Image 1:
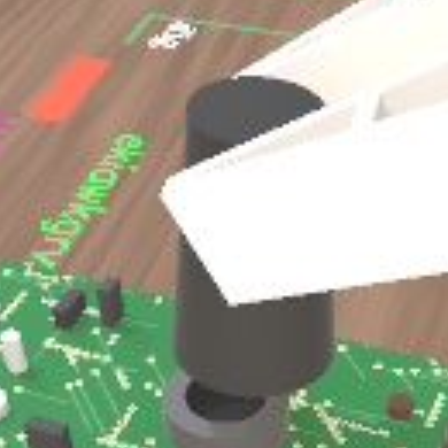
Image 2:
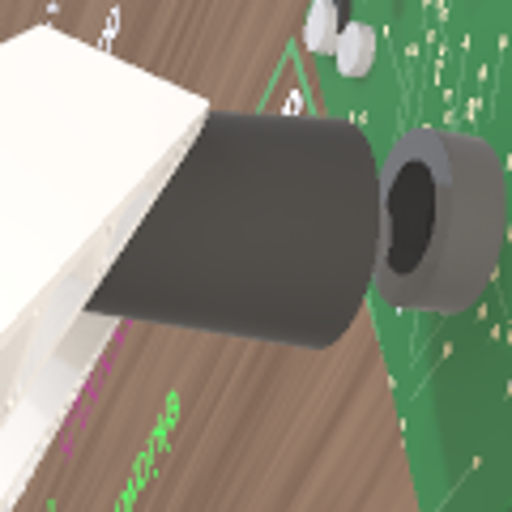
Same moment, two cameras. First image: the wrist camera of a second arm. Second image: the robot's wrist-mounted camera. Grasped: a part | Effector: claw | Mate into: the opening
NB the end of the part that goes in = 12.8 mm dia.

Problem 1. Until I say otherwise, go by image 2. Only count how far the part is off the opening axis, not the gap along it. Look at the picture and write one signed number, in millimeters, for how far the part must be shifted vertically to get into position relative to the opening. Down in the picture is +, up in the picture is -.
-2.9 mm
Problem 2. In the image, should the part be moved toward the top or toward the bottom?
Top
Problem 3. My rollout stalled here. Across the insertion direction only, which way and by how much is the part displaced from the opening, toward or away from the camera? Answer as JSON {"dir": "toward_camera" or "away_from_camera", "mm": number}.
{"dir": "toward_camera", "mm": 3.7}
